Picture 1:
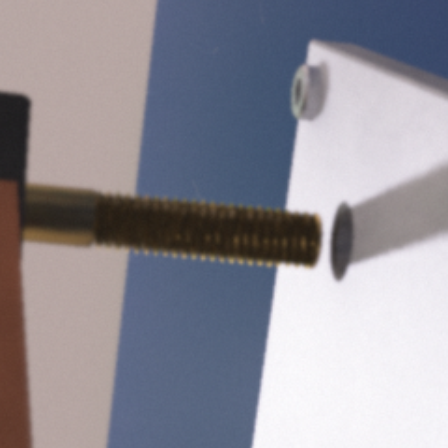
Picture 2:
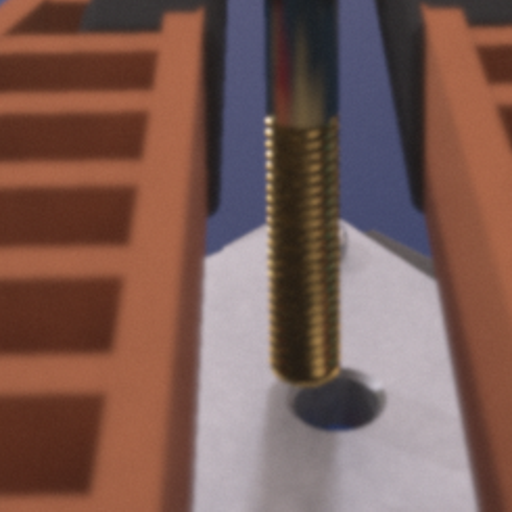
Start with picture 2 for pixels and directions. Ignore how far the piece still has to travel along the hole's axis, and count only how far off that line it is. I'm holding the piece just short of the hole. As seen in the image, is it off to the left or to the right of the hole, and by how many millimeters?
To the left, 2.5 mm

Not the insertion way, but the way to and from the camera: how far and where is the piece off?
1.7 mm too far from the camera

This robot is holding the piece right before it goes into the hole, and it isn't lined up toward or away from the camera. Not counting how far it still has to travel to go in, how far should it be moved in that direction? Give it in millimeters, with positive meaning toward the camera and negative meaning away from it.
+1.7 mm

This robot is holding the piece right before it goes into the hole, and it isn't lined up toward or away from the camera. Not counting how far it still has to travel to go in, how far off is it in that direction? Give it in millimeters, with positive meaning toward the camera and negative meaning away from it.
-1.7 mm
